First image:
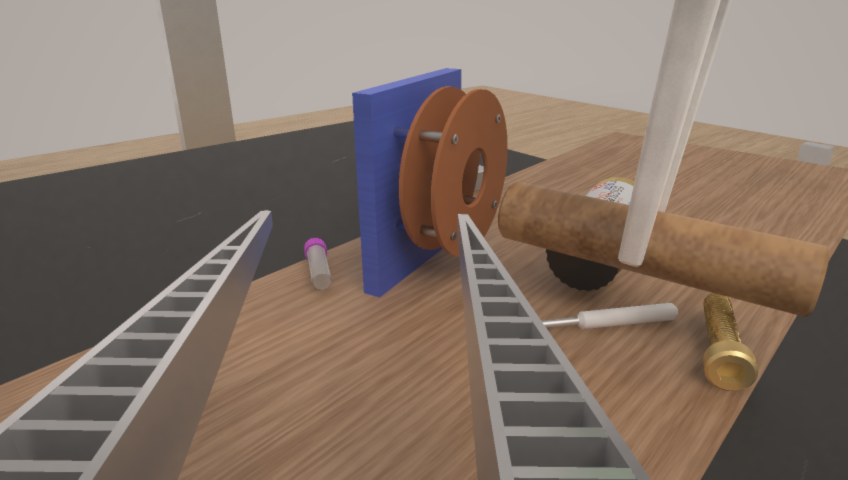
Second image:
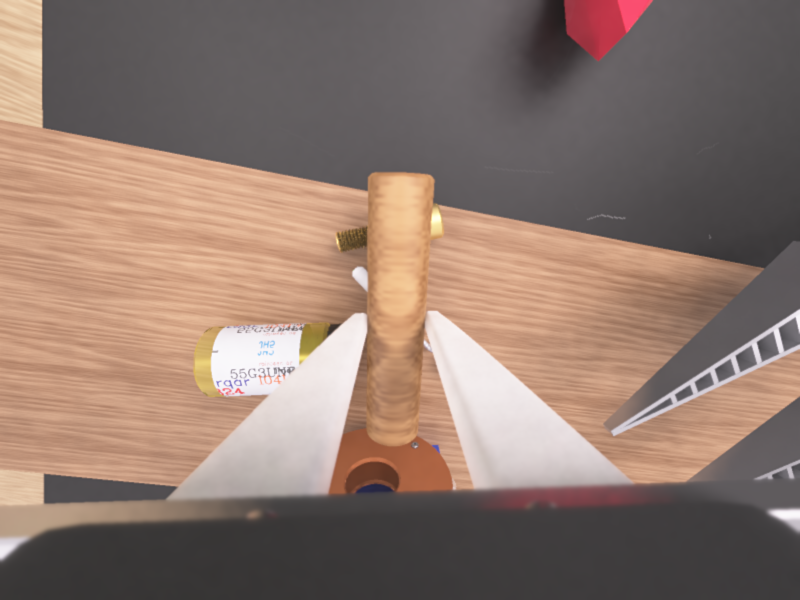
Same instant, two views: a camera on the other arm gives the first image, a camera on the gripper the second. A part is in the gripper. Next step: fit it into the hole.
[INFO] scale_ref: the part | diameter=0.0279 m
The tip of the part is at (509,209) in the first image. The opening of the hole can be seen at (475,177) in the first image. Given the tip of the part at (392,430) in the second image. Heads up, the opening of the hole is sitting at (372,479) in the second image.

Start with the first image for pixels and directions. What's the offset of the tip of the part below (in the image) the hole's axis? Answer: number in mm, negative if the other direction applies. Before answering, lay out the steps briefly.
Tip at (509,209), hole at (475,177)
Gap along the axis ≈ 24.1 mm
Pushed straight in, it lands at (464,201)
Its miss has a component of 25.0 px down in the image
Scale that way ≈ 1.98 px/mm
Offset = 25.0 / 1.98 = 12.6 mm
Final answer: 12.6

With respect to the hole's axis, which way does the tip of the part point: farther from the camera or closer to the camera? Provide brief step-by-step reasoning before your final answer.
If it were straight, the part would be seen about 70° from end-on
It's seen about 68° from end-on
Its tail end leans 70 - 68 = 2° closer to the camera, so its tip points farther from the camera
Final answer: farther

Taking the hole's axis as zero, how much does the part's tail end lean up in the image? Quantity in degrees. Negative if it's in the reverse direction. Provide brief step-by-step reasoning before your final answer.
Tip at (509,209)
50 mm back along its center line: (612,233)
If it were straight, that would be at (614,228)
The difference has a component of 5.3 px down in the image
At about 2.26 px/mm, that's 5.3 / 2.26 = 2.3 mm
Its tail end leans asin(2.3 / 50) = 3° that way, so its tip points up in the image
Final answer: -3

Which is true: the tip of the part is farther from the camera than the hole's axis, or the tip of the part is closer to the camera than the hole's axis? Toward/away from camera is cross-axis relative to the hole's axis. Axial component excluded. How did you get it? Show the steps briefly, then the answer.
The first image: tip at (509,209), hole at (475,177)
The second image: tip at (392,430), hole at (372,479)
Let g be the gap along the axis, d the offset away from the first image's camera, and s the offset downward in the first image
s ≈ 12.7 mm
In the first image it looks 18.8 mm out along the axis: 0.92 g + 0.4 d - 0.01 s = 18.8
In the second image it looks 12.5 mm across the axis (right is positive): -0.9 d + 0.43 s = 12.5
Solving: g = 24.0 mm, d = -7.8 mm
Final answer: closer
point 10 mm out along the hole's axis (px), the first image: (493,180)
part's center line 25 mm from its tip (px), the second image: (393,389)
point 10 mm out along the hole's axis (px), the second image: (371,464)
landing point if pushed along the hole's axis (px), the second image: (393,464)

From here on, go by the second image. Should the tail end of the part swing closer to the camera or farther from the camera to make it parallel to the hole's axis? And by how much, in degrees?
1° closer
